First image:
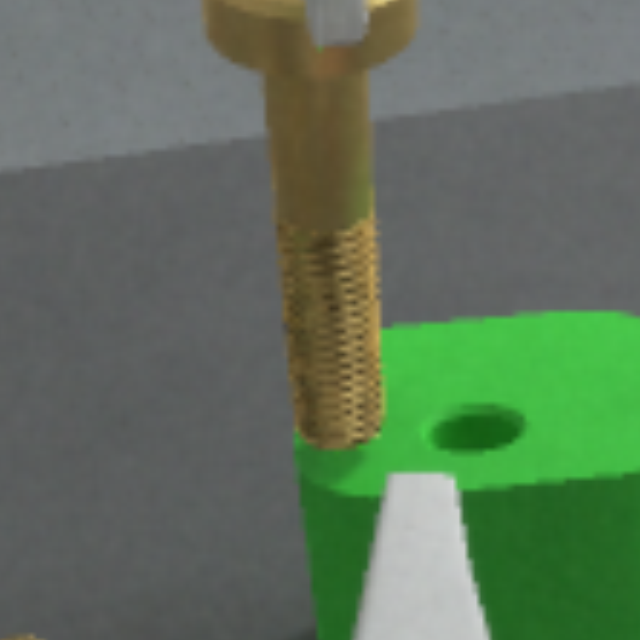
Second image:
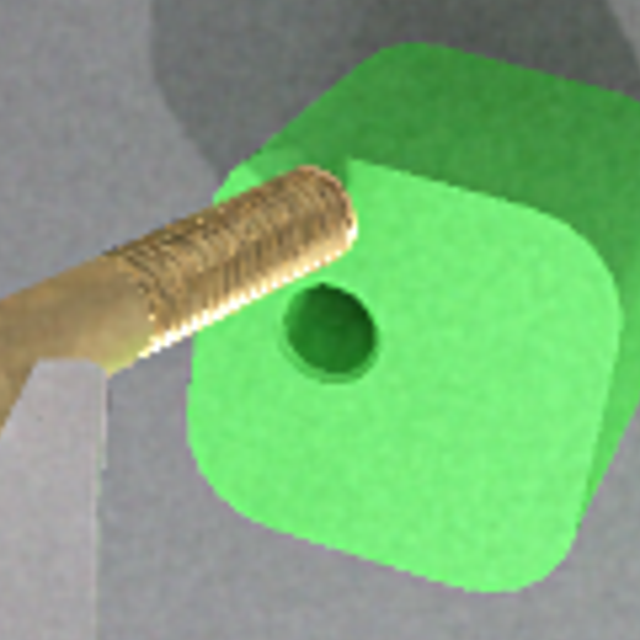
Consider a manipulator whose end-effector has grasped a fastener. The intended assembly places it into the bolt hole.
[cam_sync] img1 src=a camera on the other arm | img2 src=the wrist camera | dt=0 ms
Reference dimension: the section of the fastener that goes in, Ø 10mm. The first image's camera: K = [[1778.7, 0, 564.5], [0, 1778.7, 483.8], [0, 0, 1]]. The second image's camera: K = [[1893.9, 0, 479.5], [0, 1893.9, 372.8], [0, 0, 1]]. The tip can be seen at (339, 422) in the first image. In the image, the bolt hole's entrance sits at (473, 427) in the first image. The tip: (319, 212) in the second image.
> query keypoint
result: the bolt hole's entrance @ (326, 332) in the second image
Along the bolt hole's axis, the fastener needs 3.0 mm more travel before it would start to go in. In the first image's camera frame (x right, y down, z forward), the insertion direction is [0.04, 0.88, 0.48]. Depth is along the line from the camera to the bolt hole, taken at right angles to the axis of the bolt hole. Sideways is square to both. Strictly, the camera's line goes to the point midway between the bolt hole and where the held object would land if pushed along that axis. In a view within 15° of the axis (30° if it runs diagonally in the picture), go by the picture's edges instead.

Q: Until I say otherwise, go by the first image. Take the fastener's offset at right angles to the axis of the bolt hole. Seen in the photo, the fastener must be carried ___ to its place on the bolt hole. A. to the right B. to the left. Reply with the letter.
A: A
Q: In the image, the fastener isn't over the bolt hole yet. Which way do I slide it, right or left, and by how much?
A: Right, 14.7 mm
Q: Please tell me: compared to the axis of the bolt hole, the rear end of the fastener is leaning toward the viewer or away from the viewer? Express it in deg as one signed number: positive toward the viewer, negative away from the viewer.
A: 17.3
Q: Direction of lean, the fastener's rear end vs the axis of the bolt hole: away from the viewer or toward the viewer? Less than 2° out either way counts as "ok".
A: toward
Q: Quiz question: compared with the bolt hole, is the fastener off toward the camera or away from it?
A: Toward it
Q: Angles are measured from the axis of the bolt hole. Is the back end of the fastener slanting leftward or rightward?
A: It slants rightward.
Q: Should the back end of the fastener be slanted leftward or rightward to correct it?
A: It should be slanted leftward.
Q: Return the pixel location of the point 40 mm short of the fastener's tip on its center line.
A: (317, 110)
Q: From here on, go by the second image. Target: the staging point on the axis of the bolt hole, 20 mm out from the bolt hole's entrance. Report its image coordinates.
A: (252, 417)
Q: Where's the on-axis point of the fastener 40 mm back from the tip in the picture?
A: (22, 352)
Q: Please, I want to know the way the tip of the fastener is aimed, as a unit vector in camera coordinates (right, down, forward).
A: [0.56, -0.36, 0.75]
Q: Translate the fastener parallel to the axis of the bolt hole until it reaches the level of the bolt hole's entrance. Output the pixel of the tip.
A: (330, 201)
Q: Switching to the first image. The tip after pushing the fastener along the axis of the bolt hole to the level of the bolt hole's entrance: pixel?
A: (341, 446)
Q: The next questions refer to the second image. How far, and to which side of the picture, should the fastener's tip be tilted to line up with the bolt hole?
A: 13.6° to the left
